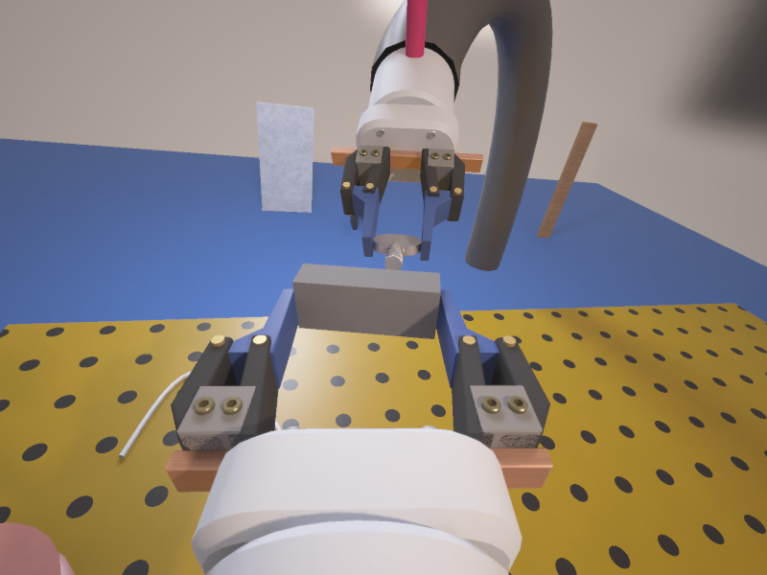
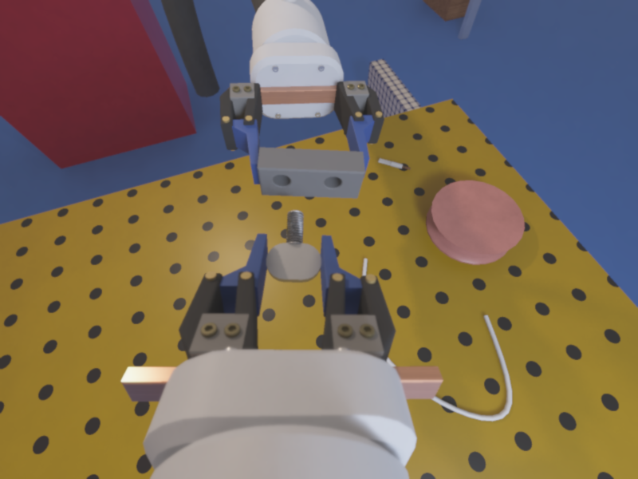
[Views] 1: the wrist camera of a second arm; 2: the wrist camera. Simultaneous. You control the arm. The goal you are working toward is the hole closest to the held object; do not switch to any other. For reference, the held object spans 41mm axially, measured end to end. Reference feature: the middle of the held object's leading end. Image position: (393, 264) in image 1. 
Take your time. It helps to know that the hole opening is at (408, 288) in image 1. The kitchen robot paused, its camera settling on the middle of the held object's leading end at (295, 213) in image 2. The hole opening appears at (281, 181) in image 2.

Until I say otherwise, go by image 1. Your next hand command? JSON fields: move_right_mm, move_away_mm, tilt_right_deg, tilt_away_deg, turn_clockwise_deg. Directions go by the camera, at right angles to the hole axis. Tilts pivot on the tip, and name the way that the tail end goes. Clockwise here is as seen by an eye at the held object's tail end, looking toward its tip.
{"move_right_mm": 9.3, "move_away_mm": -1.0, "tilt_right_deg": 0, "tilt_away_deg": -6, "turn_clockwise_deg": 0}
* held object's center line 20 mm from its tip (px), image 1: (395, 250)
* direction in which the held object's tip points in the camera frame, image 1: [-0.10, 0.46, -0.88]
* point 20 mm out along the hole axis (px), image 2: (280, 207)
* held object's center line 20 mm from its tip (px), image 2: (294, 245)
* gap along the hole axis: 24.2 mm
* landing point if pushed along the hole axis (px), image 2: (296, 182)
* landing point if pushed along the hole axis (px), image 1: (389, 288)

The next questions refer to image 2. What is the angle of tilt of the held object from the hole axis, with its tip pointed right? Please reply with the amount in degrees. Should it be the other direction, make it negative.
0

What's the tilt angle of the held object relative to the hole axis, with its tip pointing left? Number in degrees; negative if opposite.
0
